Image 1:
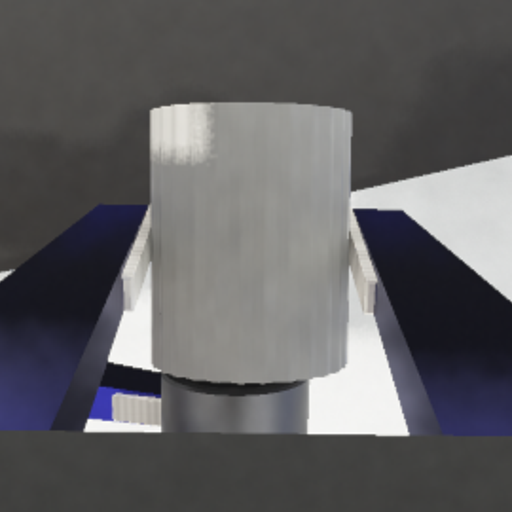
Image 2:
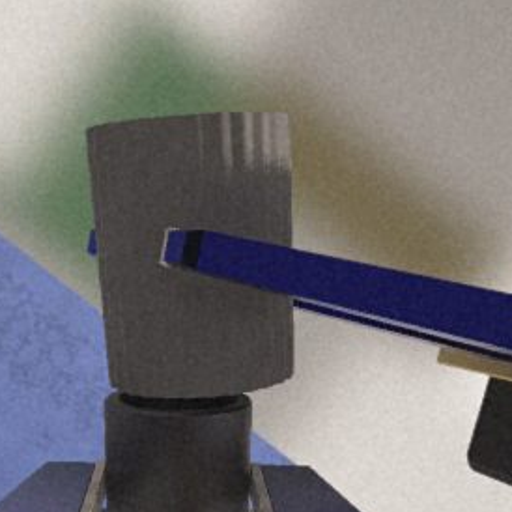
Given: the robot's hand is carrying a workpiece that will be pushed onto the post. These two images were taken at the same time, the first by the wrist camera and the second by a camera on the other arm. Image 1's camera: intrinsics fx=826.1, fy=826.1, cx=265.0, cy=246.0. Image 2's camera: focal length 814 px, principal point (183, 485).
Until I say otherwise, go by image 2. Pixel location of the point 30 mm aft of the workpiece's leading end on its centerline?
(188, 138)
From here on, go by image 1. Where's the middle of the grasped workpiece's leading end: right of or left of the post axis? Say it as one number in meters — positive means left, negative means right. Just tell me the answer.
-0.0018
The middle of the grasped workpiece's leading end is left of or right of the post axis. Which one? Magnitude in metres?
right, 0.0018 m
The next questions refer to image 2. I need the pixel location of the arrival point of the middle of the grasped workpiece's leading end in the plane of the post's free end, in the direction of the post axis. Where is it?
(201, 392)
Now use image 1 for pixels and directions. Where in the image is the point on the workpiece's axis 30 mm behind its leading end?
(251, 127)
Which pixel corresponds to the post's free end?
(235, 369)
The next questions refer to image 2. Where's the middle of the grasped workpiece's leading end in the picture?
(201, 376)
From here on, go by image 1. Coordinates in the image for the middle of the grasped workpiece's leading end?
(249, 361)
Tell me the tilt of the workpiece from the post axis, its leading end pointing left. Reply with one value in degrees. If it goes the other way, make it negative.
0
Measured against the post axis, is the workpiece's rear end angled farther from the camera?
yes
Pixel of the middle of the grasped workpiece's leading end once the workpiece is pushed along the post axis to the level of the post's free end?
(249, 378)
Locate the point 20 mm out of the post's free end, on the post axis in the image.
(237, 221)
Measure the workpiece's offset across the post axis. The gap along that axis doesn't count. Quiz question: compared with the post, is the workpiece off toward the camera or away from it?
Toward it
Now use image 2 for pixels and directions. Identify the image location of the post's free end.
(178, 397)
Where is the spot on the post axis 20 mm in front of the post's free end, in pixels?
(179, 241)
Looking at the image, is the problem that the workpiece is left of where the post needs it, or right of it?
It's right of it.
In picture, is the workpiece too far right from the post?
Yes
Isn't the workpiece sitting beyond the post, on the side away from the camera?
Yes
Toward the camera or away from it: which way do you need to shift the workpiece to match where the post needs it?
Toward
